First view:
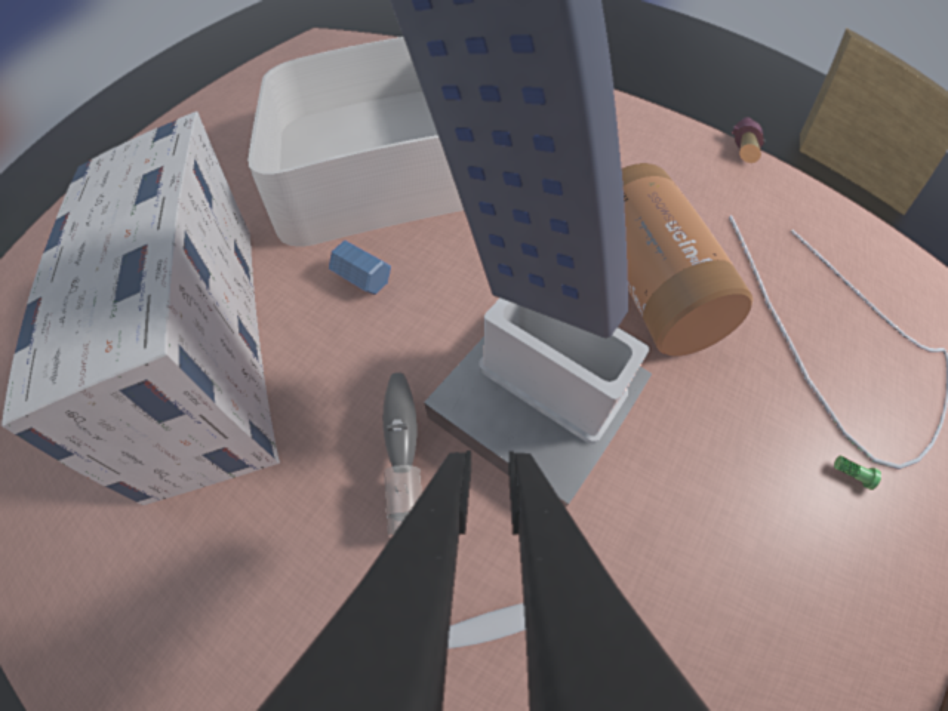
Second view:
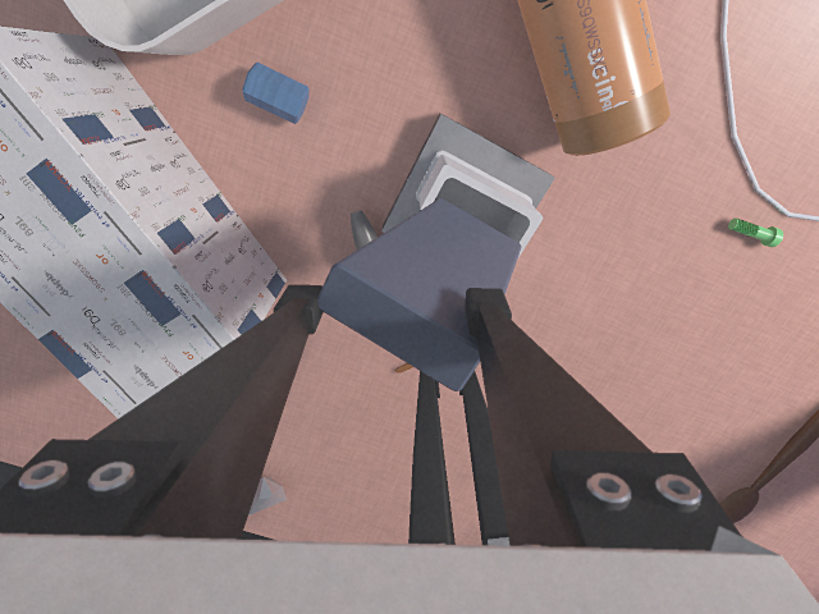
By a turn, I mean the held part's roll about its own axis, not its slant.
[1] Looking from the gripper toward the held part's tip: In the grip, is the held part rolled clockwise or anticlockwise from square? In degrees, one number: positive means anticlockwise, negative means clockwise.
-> -27

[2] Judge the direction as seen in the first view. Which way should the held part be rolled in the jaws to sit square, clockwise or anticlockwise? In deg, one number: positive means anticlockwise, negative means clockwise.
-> 27

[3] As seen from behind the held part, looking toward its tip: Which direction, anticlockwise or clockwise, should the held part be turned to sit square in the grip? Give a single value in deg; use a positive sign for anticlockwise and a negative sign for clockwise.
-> 27

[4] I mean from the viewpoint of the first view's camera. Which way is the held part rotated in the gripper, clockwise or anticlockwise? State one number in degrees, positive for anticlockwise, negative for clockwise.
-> -27
